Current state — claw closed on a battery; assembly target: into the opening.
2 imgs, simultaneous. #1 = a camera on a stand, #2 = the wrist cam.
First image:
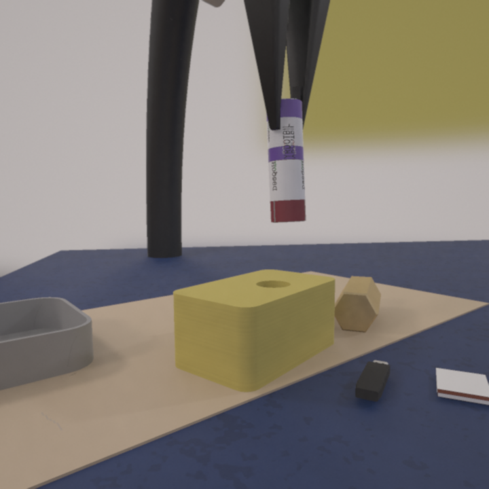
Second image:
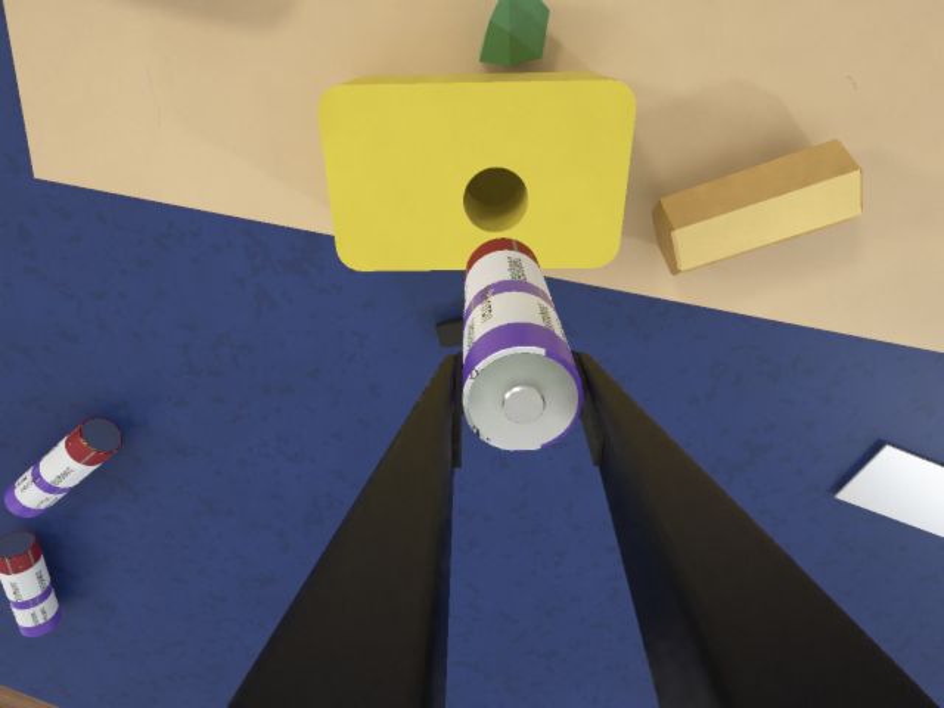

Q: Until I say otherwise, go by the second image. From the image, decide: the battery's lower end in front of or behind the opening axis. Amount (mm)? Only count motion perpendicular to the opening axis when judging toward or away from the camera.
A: behind, 10.5 mm
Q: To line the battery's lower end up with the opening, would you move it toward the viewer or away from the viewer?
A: toward
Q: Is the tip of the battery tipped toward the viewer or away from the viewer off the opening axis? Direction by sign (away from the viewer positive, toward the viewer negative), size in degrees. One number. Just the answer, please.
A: 3
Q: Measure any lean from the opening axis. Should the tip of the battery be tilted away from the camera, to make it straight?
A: No
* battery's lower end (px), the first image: [288, 221]
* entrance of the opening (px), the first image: [273, 284]
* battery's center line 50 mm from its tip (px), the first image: [285, 137]
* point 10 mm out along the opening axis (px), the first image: [273, 268]
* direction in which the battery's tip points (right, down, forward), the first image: [0.05, 1.00, 0.07]
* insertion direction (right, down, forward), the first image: [0.01, 0.99, 0.11]
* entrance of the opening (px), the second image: [495, 200]
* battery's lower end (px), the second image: [502, 274]
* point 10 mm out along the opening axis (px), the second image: [496, 208]
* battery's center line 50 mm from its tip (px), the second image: [514, 351]
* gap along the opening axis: 39.3 mm
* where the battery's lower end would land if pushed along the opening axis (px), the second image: [497, 231]
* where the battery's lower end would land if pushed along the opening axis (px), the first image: [288, 286]
